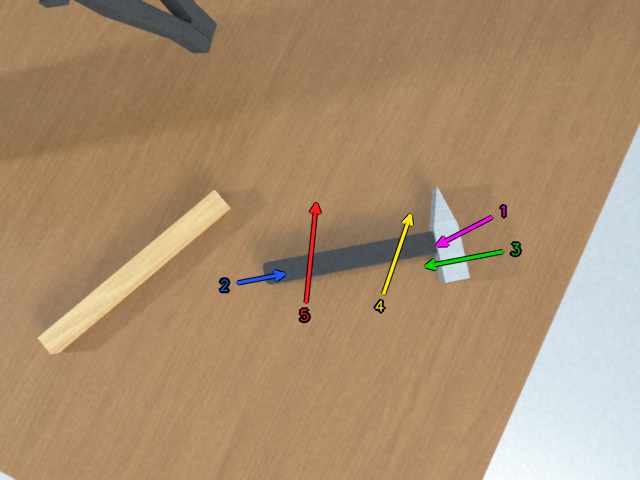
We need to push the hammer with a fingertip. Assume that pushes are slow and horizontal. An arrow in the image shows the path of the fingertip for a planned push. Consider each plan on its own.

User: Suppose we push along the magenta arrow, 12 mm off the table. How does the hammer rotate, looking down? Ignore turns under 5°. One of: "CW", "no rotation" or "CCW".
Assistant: no rotation

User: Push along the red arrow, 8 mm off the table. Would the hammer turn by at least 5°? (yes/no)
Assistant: yes

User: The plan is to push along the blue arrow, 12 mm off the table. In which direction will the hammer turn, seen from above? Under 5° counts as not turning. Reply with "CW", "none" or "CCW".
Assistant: none
